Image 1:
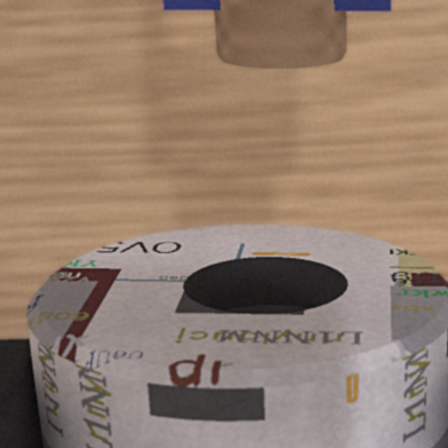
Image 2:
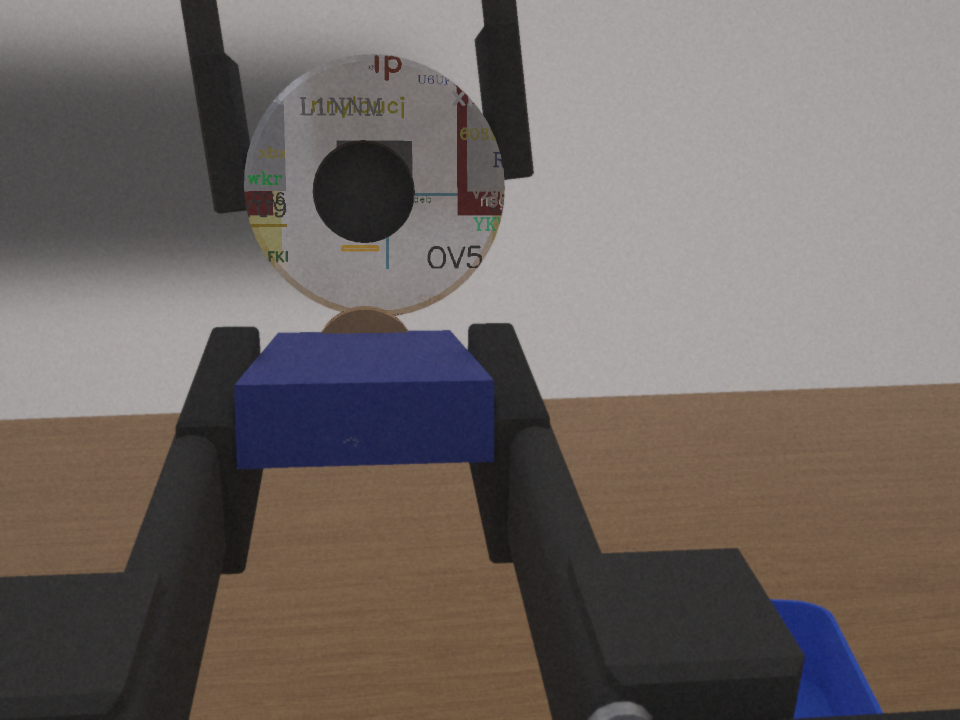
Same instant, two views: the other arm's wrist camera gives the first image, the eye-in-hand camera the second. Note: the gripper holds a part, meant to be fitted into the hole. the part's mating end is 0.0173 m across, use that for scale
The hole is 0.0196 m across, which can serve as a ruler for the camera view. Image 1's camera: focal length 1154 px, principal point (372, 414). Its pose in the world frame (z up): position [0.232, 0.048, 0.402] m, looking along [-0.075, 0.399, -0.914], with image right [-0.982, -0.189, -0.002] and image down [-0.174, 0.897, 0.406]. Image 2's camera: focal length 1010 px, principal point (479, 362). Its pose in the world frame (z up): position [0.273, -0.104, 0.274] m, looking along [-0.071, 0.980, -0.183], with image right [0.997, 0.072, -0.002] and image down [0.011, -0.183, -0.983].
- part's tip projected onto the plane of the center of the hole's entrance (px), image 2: (366, 341)
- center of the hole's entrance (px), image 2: (364, 191)
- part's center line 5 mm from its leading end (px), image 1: (280, 17)
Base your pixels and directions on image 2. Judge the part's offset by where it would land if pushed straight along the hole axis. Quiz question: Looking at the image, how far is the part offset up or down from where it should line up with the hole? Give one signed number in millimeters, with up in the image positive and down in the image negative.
-29.0 mm
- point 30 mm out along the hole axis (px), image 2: (362, 185)
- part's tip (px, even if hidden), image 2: (365, 354)
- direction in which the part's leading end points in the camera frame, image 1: [0.00, 0.89, 0.45]
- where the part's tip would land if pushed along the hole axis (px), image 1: (285, 211)
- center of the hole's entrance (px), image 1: (266, 283)
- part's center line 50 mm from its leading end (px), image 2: (366, 401)
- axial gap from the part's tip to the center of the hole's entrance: 21.1 mm
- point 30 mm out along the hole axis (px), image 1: (258, 19)
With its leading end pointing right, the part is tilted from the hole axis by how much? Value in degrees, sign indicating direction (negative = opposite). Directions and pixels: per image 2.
-0.5
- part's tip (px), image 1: (281, 57)
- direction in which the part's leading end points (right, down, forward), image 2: [-0.11, -0.13, 0.99]
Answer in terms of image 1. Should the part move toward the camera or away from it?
toward
